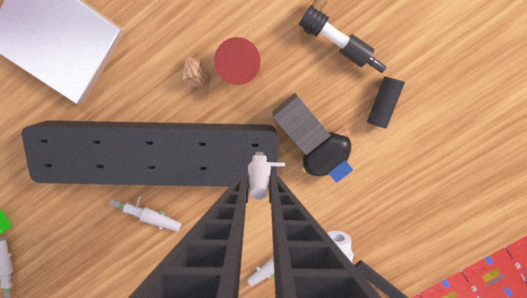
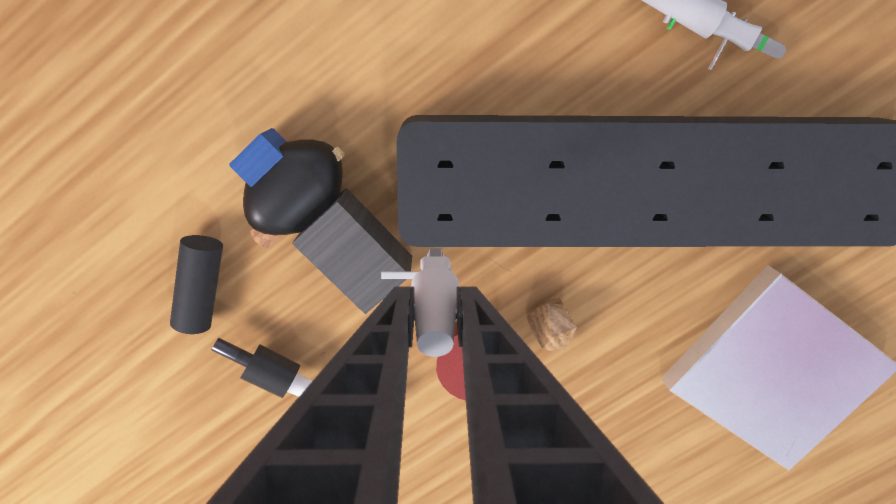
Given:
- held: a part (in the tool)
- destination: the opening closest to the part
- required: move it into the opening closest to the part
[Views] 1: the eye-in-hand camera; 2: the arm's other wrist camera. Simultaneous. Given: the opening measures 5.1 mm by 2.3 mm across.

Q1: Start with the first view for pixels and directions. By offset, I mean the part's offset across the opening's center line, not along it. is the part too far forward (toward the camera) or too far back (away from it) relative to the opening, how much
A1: too far forward, 2.7 mm
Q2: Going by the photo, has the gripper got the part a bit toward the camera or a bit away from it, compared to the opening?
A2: A bit toward the camera, 2.7 mm.
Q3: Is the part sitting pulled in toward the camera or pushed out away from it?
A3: Pulled in toward the camera, 2.7 mm.
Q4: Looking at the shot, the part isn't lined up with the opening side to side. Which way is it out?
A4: Right
